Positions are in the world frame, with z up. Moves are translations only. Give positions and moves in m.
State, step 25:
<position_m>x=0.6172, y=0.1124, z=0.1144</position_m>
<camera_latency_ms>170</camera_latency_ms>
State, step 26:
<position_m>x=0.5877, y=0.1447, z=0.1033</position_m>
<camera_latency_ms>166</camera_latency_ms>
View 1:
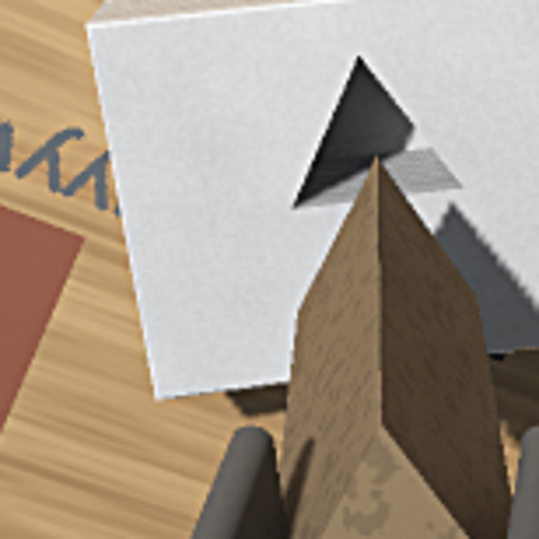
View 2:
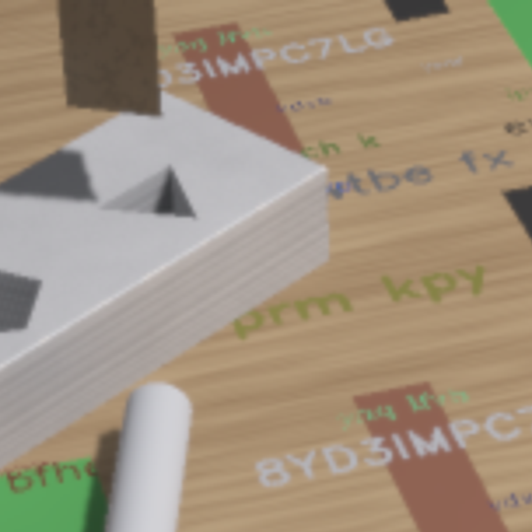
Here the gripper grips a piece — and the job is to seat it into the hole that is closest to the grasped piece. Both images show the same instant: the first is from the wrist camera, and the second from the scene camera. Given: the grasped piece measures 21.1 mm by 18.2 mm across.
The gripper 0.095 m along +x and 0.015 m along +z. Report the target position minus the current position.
x=0.0950, y=0.0000, z=0.0150

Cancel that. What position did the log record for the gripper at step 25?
x=0.6172, y=0.1124, z=0.1144
